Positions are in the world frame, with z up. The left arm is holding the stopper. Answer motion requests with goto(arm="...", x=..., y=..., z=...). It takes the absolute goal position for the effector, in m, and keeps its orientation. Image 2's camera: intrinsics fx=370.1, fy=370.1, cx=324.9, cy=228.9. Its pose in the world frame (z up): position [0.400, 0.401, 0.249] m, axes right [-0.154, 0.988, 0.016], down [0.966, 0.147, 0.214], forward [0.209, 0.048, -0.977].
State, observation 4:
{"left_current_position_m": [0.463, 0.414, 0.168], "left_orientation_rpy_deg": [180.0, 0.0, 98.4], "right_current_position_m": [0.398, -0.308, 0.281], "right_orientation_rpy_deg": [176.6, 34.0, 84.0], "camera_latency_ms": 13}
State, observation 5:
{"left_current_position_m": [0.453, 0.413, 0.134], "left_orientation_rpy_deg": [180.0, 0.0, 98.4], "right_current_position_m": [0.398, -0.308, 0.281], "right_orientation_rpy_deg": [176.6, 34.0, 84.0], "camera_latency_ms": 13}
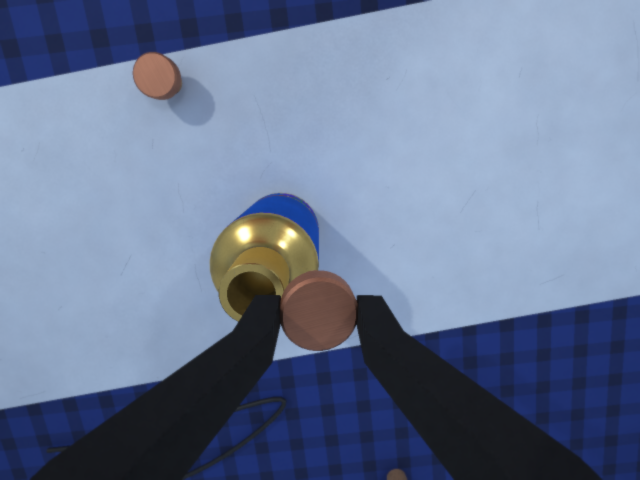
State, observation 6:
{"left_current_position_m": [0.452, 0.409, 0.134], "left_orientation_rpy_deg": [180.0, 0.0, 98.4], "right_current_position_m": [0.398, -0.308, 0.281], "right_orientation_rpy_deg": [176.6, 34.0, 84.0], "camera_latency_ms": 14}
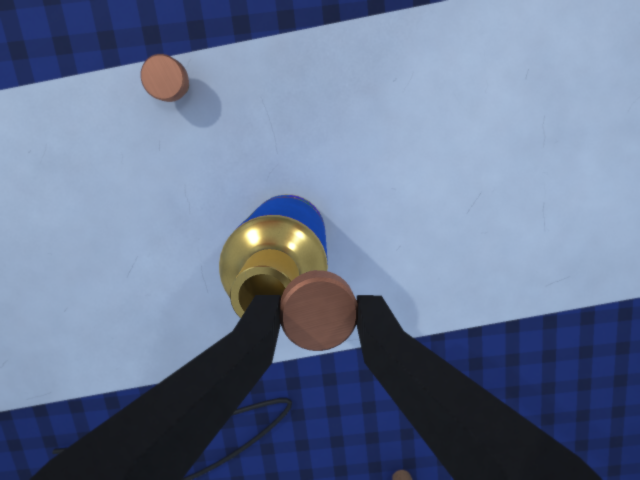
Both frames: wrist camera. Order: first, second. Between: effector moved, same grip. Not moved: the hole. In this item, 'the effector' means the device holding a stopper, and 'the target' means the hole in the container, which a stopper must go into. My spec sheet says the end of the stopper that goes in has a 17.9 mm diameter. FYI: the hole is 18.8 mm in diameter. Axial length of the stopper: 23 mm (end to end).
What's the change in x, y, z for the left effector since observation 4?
[-0.011, -0.005, -0.034]
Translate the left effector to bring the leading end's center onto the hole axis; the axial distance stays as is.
goto(arm="left", x=0.459, y=0.390, z=0.134)
